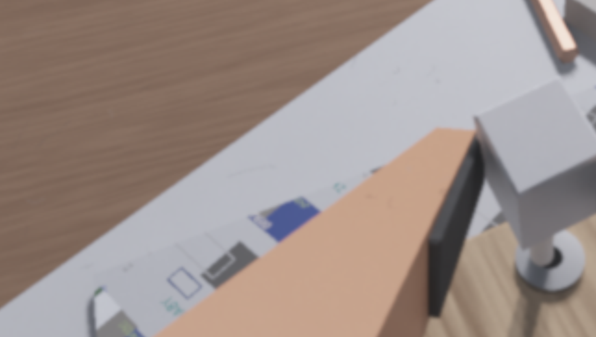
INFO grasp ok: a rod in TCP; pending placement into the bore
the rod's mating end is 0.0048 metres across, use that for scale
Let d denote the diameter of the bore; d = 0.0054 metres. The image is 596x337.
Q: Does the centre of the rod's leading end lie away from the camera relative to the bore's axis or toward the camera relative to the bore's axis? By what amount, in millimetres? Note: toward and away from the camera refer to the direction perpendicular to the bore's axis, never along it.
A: away, 0.1 mm
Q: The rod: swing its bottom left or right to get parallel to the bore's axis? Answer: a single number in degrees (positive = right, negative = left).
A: -1
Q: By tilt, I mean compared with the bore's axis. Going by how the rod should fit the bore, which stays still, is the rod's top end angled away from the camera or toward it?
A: The top end is angled 13 degrees toward the camera.
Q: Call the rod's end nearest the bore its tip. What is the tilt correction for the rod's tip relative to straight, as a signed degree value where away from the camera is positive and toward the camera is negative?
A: -13°
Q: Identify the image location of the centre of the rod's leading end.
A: [541, 253]
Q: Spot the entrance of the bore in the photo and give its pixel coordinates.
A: [550, 256]
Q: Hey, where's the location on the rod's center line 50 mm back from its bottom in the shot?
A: [539, 149]
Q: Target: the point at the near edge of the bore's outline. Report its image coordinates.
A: [549, 269]
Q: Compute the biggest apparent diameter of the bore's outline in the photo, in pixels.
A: 27 px
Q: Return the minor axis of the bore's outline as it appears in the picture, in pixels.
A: 24 px
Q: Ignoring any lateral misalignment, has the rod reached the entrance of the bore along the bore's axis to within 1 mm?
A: yes
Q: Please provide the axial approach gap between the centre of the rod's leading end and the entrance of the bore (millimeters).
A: 0.7 mm
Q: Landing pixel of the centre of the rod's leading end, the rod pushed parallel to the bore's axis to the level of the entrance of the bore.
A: [541, 255]
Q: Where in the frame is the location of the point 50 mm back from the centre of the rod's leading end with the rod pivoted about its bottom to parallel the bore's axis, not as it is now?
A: [553, 82]
